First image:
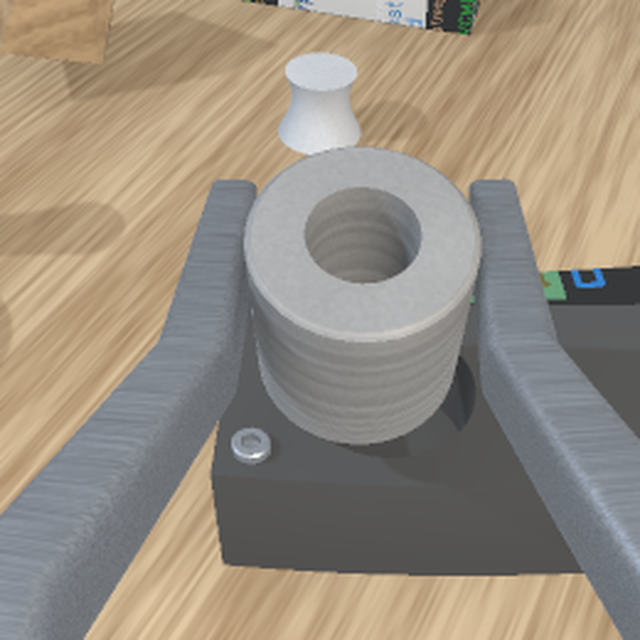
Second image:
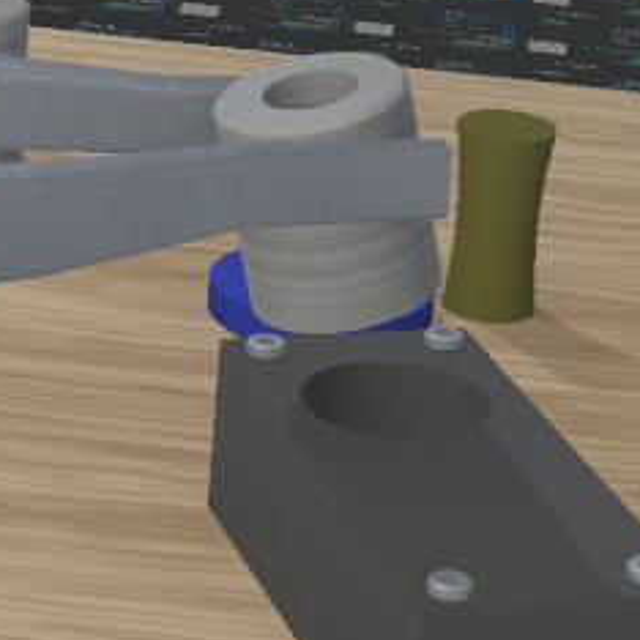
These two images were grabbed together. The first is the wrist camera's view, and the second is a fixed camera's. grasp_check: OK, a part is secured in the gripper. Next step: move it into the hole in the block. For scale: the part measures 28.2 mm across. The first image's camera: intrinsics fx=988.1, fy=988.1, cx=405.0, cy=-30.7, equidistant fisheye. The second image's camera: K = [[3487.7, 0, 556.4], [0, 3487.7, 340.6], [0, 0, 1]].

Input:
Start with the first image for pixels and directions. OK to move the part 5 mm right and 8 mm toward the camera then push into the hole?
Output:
Not yet. That move goes the wrong way. Tilt the part's top 15° away from the camera, pivoting on its bottom. Shift the part 5 mm right and 8 mm away from the camera. Then guide it straight in.
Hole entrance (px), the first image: (386, 387)
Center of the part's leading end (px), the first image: (357, 354)
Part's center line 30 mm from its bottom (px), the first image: (362, 241)
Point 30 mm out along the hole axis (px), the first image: (398, 250)
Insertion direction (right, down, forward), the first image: [-0.06, 0.90, 0.43]
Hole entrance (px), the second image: (397, 399)
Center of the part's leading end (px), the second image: (347, 288)
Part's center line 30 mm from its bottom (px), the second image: (312, 100)
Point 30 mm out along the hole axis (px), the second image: (415, 208)
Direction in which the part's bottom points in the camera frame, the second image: [0.14, 0.88, 0.45]
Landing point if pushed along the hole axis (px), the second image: (338, 388)
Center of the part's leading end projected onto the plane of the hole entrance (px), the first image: (353, 421)
